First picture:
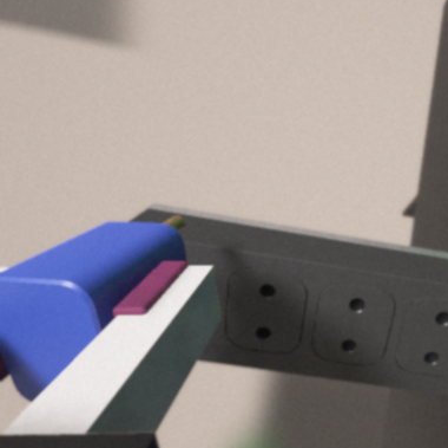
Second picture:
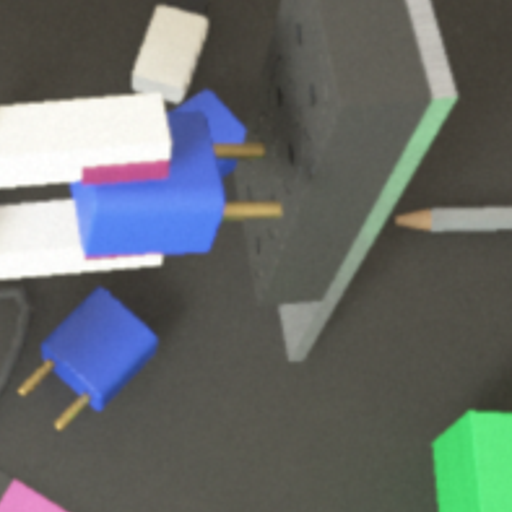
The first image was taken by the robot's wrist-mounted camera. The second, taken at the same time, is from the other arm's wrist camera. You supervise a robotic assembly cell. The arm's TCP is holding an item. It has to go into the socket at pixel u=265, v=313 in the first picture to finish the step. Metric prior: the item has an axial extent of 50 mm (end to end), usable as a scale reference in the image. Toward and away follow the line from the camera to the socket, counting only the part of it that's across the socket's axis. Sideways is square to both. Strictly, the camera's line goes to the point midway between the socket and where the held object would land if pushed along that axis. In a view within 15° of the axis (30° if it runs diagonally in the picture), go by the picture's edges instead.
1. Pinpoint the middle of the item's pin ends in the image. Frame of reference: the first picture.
(185, 249)

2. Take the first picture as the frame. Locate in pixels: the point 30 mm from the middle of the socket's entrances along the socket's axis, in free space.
(242, 369)

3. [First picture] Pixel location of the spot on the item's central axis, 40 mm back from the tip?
(86, 321)

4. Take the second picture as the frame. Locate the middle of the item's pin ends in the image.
(271, 179)

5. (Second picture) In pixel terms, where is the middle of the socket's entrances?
(285, 125)

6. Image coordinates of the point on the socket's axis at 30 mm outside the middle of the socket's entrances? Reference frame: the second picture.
(181, 134)

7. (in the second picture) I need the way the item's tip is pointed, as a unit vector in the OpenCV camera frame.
[0.99, -0.02, 0.14]

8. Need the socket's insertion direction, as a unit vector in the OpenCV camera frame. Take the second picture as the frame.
[1.00, -0.09, 0.02]

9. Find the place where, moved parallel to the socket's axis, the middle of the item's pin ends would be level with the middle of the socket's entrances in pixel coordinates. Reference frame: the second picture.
(320, 175)

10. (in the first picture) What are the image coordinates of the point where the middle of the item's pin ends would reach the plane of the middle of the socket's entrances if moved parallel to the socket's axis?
(200, 233)

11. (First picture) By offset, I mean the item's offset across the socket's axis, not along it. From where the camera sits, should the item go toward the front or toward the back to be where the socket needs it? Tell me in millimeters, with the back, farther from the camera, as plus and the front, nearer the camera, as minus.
+15.8 mm

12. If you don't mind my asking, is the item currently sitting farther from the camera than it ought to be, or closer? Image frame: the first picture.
closer

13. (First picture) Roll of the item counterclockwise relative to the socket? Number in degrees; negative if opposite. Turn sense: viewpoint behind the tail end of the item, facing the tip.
11

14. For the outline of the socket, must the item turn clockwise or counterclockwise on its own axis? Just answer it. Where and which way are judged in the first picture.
clockwise

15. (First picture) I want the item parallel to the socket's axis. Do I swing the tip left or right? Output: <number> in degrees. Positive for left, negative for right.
7

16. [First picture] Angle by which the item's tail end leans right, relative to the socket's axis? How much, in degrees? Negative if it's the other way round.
-7

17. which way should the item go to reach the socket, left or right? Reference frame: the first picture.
right

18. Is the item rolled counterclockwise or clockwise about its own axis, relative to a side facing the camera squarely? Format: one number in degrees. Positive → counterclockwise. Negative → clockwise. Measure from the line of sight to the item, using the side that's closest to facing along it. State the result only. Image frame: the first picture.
-35
